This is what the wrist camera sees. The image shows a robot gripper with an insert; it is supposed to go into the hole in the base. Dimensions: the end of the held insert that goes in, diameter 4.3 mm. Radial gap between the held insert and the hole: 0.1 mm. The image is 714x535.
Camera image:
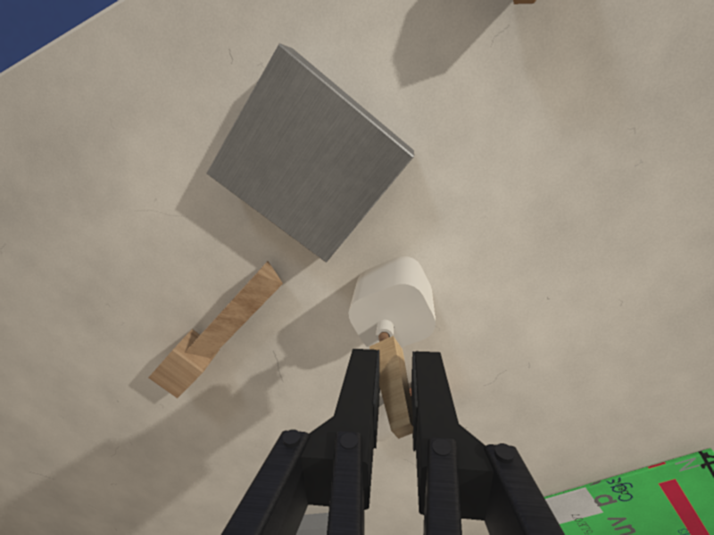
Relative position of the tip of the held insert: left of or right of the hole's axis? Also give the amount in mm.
Left, 0.5 mm
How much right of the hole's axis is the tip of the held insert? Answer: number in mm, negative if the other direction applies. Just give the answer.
-0.5
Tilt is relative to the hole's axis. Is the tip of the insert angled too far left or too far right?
Too far left
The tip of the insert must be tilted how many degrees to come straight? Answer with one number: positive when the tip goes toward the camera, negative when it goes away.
-9°
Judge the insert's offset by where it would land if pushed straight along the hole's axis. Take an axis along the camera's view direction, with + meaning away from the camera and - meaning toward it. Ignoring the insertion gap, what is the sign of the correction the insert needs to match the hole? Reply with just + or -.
+
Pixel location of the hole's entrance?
(384, 336)
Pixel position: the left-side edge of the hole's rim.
(379, 335)
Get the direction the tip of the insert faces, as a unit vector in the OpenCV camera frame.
[-0.09, -0.55, 0.83]
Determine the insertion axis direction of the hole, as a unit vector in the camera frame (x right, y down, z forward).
[0.13, -0.41, 0.90]
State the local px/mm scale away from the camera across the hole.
2.0
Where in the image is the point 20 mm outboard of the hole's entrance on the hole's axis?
(381, 367)
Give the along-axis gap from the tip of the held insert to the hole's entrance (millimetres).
2.5 mm
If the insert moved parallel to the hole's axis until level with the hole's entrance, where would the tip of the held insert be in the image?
(383, 332)
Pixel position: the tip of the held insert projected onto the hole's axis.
(384, 339)
